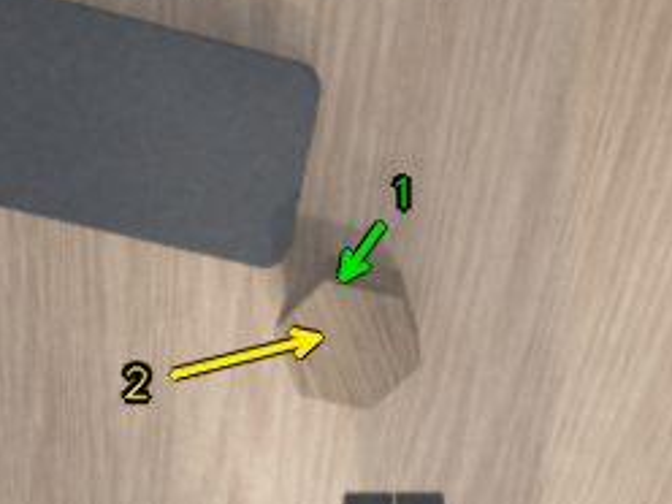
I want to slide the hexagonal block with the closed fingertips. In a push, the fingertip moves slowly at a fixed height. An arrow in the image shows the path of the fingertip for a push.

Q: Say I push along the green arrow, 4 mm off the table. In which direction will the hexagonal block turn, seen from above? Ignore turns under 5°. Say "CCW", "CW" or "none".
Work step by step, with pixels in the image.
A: The push goes from (380, 225) to (343, 277).
In the image, it goes mostly down.
The center of mass is at (350, 332). Projected to the push's height, it's at (351, 321).
The push's line passes left of the center of mass.
Pushing down, left of the center of mass, turns it counterclockwise.
Answer: CCW
